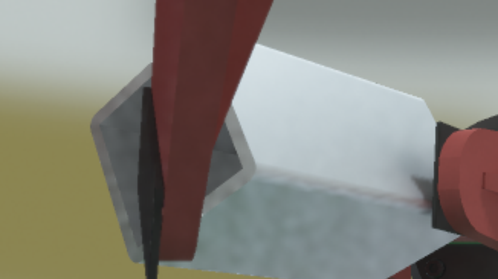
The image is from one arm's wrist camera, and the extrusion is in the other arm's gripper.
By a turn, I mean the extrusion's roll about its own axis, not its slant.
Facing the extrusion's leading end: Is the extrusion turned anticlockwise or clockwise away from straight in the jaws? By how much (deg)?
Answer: 29° anticlockwise
